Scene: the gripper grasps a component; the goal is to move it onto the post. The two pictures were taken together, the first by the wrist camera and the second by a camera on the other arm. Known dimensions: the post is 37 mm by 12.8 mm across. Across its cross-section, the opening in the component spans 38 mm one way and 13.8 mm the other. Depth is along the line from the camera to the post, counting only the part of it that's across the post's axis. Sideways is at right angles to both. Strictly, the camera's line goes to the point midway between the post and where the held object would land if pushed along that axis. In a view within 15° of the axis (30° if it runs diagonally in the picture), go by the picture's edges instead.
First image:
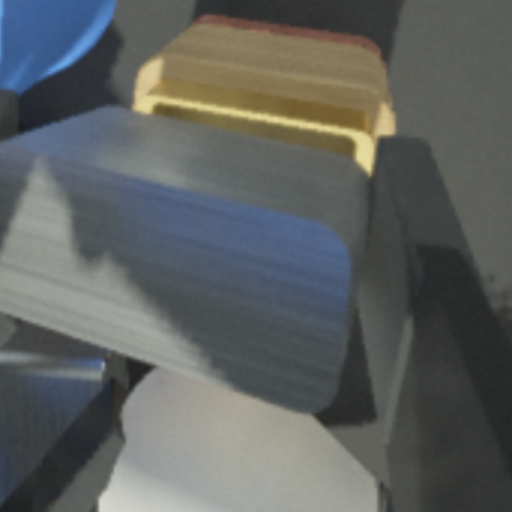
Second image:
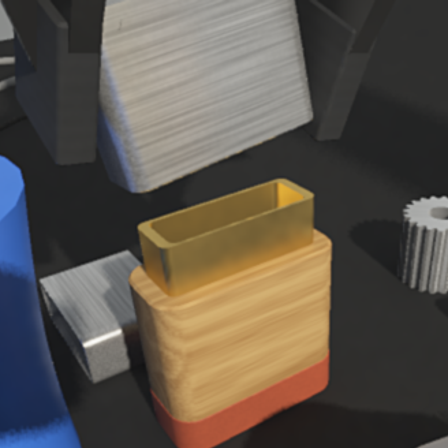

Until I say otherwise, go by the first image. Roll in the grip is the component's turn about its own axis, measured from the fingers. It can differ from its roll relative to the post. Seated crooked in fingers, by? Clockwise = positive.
+2°
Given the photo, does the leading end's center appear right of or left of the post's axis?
left
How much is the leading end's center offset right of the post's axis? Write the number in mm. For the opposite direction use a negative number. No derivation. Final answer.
-2
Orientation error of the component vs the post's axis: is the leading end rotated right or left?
right
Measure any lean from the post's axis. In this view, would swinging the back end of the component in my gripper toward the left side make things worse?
Yes
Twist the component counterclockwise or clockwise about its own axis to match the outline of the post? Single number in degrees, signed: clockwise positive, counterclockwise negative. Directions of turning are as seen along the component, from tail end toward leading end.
0
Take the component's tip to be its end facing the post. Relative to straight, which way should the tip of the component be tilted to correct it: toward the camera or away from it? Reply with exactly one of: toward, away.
toward
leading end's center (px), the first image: (217, 189)
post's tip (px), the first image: (247, 154)
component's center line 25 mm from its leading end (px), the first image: (149, 252)
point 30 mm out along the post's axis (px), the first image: (210, 250)
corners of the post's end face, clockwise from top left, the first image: (139, 93), (374, 134), (365, 219), (130, 172)
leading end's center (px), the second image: (213, 148)
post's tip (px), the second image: (228, 210)
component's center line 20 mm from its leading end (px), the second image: (184, 37)
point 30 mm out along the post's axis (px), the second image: (215, 57)
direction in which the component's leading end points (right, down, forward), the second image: [0.22, 0.81, 0.55]
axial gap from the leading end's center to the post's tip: 14 mm
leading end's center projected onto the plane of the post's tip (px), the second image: (219, 213)
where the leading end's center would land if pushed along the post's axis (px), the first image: (233, 152)
